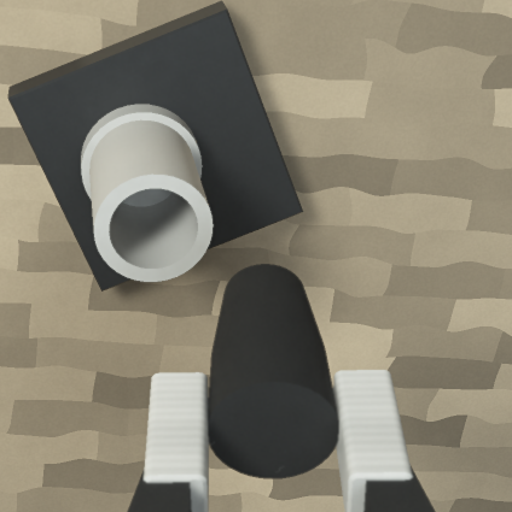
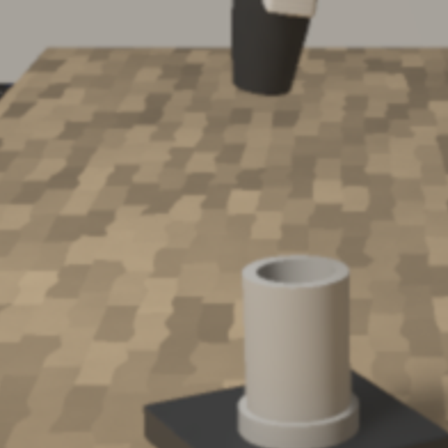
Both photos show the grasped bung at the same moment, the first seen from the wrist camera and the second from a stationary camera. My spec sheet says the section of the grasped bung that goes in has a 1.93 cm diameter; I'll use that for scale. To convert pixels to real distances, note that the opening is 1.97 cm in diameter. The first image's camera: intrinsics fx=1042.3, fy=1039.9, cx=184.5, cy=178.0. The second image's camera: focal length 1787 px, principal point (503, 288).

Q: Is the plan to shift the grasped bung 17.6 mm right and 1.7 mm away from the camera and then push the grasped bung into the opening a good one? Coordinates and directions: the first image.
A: Not yet. That move goes the wrong way. Tilt the grasped bung's back end 10° right and 6° towards the camera, pivoting on its tip. Move the grasped bung 17.6 mm left and 1.7 mm away from the camera. Then slide it straight in.
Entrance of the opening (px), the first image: (153, 229)
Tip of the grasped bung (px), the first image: (264, 296)
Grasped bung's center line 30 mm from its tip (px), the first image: (272, 414)
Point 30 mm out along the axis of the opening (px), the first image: (166, 296)
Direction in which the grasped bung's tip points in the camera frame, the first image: [0.03, -0.52, 0.86]
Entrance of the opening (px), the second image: (295, 271)
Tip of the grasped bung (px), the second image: (261, 85)
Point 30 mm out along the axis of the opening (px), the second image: (293, 152)
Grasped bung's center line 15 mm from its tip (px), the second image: (269, 27)
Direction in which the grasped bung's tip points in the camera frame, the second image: [-0.18, 0.90, 0.40]
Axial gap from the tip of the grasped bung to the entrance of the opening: 43.0 mm
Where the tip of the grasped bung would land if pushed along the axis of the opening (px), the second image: (266, 252)
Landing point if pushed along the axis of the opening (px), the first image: (228, 200)
